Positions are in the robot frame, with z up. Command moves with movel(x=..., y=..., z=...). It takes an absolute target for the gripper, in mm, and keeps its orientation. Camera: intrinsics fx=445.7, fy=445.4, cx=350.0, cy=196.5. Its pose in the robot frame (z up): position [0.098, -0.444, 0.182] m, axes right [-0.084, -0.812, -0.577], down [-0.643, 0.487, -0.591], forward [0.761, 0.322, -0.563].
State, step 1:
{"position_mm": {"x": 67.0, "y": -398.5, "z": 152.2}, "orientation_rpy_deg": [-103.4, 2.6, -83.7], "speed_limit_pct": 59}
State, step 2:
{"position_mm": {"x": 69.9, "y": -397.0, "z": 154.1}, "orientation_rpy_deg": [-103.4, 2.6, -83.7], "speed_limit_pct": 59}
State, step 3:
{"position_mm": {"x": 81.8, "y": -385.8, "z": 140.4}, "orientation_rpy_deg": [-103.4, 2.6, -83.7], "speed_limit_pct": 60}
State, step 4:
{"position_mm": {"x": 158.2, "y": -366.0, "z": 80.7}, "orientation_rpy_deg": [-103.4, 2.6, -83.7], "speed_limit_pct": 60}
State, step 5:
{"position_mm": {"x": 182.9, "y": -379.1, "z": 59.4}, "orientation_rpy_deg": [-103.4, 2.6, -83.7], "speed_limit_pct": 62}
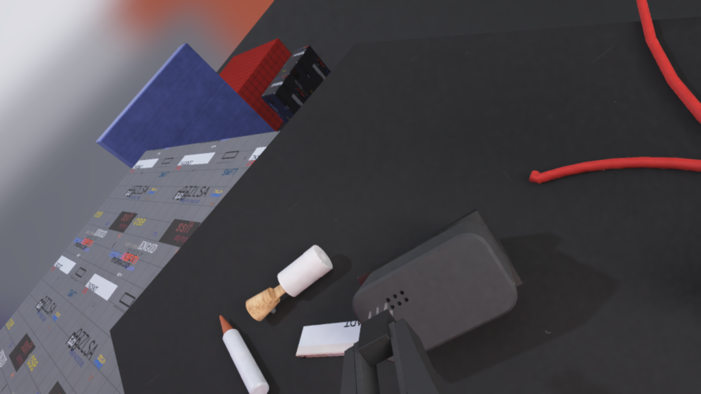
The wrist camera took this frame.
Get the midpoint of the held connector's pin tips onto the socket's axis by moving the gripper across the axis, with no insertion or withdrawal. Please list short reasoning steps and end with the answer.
Now at {"x": 182.9, "y": -379.1, "z": 59.4}
Move by {"x": -2.0, "y": -1.3, "z": -2.7}
x: 182.9 - 2.0 = 180.9
y: -379.1 - 1.3 = -380.4
z: 59.4 - 2.7 = 56.7
=> movel(x=180.9, y=-380.4, z=56.7)
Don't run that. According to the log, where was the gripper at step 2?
{"x": 69.9, "y": -397.0, "z": 154.1}
